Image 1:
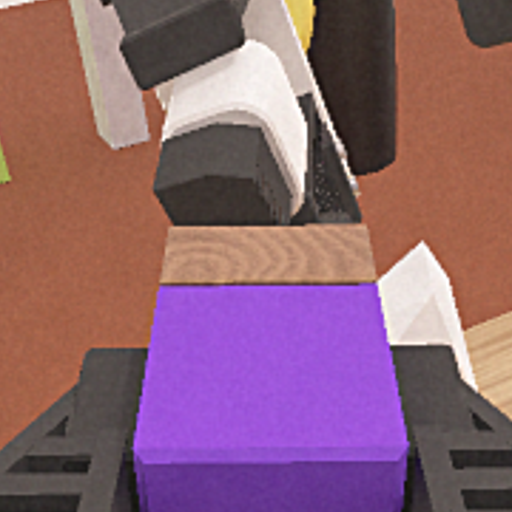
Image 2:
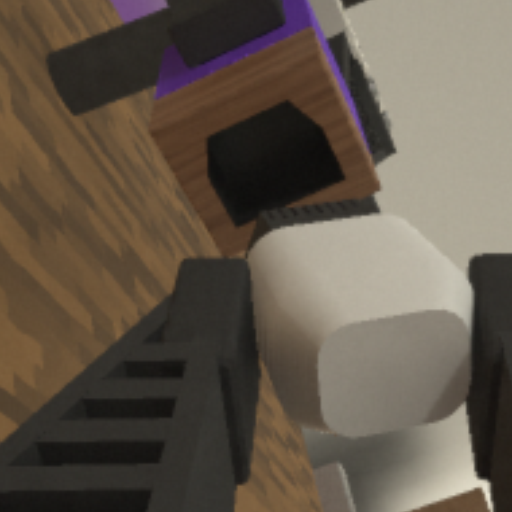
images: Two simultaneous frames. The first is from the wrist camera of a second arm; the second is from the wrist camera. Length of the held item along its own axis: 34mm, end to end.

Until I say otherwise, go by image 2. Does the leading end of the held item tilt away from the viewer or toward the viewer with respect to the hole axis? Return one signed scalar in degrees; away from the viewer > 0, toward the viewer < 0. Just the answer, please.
8

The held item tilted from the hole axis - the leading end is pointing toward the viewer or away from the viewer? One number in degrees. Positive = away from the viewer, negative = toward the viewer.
8

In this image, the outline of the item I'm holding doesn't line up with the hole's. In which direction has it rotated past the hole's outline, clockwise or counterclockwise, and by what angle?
Clockwise, 21°.

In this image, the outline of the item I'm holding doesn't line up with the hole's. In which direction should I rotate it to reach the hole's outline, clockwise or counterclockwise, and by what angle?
Counterclockwise, 21°.

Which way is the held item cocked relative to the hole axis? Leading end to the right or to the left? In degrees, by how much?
Left, 10 deg

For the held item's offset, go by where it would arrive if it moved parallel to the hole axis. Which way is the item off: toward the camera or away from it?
Away from the camera, 4.4 mm.

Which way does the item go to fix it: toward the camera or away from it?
Toward the camera, 4.4 mm.
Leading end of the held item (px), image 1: [225, 227]
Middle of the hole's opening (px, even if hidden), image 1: [269, 322]
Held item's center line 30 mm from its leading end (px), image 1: [243, 102]
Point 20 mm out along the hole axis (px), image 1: [268, 242]
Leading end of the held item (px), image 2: [312, 256]
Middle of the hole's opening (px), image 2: [269, 162]
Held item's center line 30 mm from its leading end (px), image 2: [384, 357]
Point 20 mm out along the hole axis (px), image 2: [275, 227]
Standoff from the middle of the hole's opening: 20.0 mm
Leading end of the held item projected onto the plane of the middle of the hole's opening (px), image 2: [302, 189]
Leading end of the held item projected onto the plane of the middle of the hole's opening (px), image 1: [220, 305]
